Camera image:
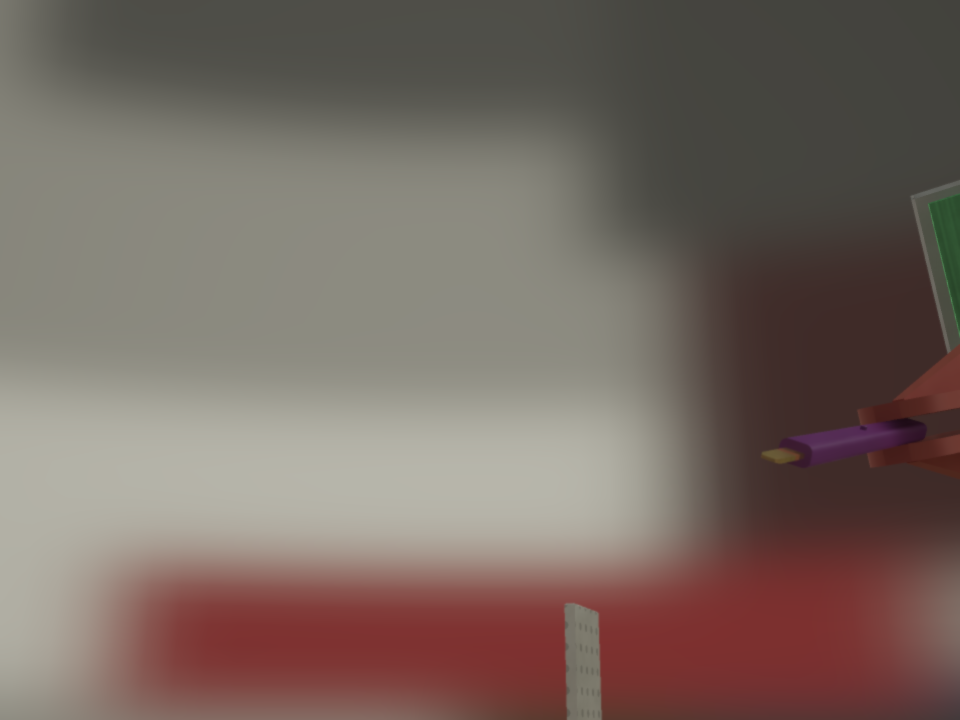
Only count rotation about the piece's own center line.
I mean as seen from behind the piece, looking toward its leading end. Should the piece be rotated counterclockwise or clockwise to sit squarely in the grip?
clockwise
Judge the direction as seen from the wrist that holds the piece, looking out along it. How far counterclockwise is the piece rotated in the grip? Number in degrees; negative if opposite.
27
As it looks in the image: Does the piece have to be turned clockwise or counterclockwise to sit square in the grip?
counterclockwise
